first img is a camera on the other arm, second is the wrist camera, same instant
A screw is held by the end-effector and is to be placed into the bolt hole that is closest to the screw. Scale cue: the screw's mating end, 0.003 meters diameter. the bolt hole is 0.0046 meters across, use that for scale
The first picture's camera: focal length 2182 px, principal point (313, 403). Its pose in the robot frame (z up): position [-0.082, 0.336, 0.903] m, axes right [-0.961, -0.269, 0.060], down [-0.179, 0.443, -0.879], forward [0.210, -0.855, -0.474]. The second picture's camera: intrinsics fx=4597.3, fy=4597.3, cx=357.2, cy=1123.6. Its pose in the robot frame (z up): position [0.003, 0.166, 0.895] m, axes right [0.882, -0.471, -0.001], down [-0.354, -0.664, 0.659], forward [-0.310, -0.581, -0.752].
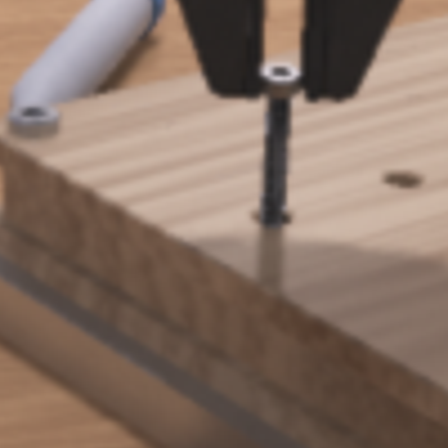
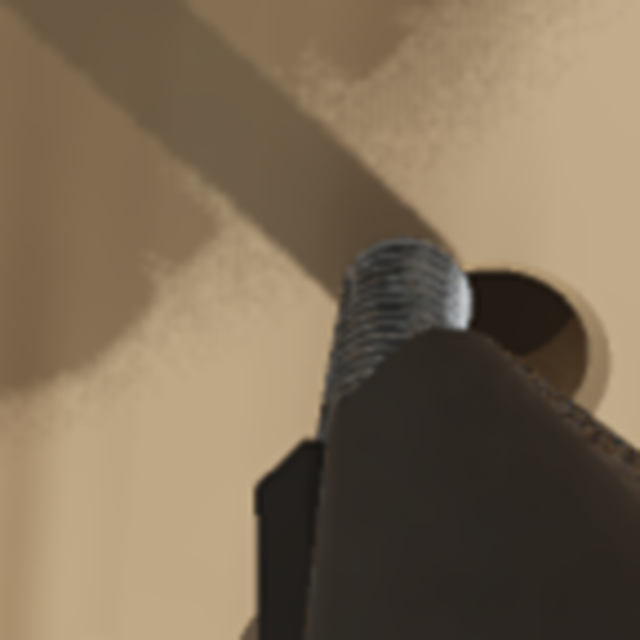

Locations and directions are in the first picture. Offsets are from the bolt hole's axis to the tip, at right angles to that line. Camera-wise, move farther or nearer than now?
Farther

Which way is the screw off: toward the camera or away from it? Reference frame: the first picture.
Toward the camera, 3 mm.

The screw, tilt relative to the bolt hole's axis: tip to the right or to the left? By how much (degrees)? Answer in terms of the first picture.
0°

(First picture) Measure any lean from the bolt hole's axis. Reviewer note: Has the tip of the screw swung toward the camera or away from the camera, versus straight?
The tip has swung 6° away from the camera.
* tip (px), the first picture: (271, 223)
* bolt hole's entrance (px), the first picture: (272, 215)
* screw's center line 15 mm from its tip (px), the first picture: (279, 104)
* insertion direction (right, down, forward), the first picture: [-0.06, 0.88, 0.47]
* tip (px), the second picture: (406, 292)
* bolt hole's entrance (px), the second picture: (491, 365)
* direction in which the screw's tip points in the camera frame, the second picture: [0.07, -0.60, 0.80]
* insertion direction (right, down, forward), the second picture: [0.00, -0.66, 0.75]
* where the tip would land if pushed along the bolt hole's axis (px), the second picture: (405, 285)
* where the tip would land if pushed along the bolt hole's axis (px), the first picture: (271, 225)

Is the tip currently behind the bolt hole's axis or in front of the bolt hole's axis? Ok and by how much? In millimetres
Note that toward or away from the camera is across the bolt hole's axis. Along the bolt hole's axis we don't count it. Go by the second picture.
in front, 2 mm

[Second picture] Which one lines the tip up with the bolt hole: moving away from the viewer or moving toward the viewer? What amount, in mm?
away, 2 mm

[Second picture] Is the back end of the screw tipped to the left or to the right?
left

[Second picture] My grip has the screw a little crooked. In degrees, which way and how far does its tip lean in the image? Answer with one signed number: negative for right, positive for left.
-4°
